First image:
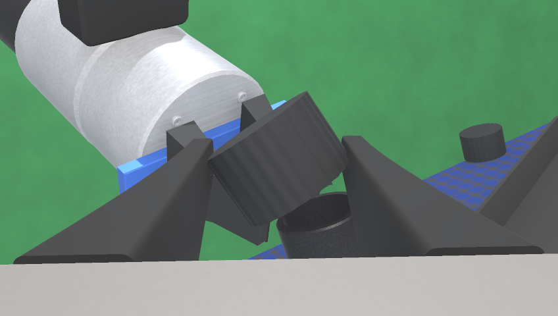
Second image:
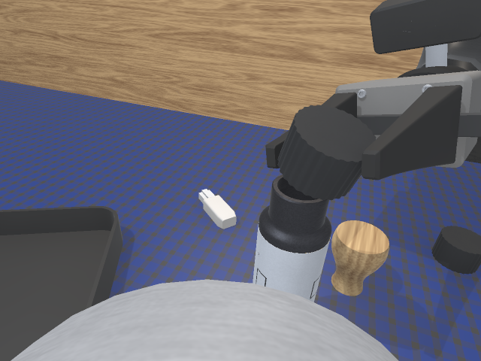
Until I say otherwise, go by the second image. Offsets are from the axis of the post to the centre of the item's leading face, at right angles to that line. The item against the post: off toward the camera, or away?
away
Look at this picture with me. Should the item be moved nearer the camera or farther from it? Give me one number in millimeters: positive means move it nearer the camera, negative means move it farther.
+1.4 mm
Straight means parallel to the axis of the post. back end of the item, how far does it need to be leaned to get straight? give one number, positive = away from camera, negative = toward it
+13°
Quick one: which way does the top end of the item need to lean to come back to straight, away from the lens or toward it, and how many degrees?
Away from the lens, 13°
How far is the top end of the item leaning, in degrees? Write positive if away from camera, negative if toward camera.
-13°
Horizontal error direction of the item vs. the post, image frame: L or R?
R
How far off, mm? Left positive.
-4.3 mm
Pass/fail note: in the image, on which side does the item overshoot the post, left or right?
Right
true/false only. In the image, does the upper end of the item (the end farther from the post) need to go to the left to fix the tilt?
true
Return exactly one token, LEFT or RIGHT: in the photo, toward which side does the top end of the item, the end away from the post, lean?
RIGHT
